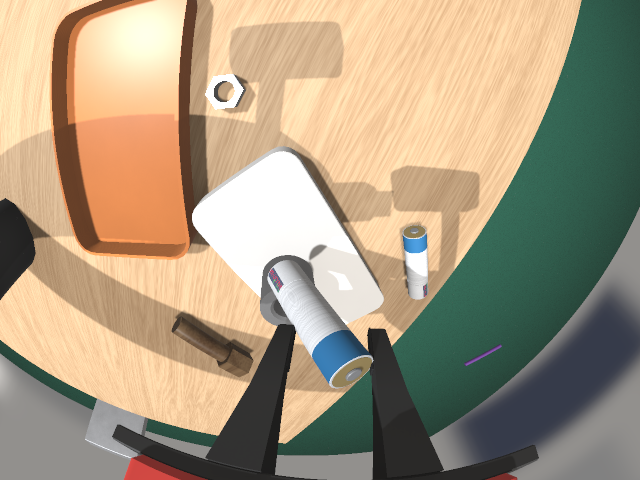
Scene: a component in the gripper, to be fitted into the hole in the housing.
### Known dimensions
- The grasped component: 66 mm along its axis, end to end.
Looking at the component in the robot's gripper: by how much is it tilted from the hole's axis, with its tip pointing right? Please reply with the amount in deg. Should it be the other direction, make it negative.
-20
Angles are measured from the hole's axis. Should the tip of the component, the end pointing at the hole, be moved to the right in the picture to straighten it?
Yes
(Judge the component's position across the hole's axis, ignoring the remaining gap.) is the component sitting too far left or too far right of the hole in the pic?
too far left
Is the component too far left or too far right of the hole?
left
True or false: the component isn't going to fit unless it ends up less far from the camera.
False
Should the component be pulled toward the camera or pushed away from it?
pushed
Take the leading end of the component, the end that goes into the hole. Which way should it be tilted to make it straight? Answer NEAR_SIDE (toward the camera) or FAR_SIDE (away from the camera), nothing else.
NEAR_SIDE
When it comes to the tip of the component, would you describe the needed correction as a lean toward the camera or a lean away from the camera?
Toward
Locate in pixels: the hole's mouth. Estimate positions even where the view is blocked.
(289,309)
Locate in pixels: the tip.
(284,274)
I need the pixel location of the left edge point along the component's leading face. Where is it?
(267,278)
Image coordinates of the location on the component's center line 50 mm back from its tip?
(331,344)
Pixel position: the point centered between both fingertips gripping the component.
(331,330)
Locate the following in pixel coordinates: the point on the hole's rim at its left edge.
(273,309)
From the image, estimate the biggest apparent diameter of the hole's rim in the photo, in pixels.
31 px
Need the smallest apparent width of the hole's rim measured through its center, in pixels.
22 px
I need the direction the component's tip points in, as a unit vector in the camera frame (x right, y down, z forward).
[-0.48, -0.43, 0.76]
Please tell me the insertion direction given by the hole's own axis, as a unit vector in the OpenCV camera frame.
[-0.15, -0.49, 0.86]
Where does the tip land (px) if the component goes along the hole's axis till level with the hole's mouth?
(284,269)
